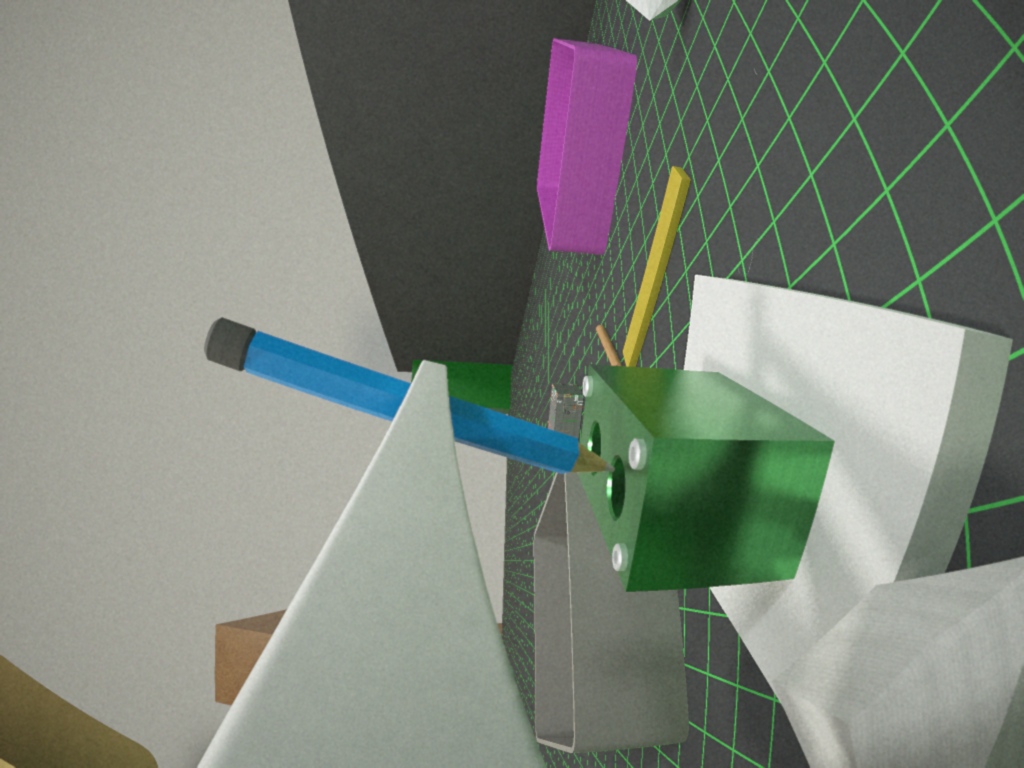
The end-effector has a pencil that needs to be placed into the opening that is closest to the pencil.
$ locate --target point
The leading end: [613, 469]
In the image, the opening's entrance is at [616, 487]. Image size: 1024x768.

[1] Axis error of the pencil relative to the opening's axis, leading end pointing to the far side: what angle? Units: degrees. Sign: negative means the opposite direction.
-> +16

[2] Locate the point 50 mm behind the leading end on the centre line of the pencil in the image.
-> [408, 405]

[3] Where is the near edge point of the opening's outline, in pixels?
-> [624, 488]

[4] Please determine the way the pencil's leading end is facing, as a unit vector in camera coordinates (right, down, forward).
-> [0.90, 0.32, 0.29]

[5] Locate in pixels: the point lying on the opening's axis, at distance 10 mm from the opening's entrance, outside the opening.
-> [574, 487]

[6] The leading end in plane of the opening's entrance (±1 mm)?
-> Yes

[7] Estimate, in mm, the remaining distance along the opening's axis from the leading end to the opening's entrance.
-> 0.3 mm

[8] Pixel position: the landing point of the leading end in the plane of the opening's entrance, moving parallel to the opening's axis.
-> [614, 469]
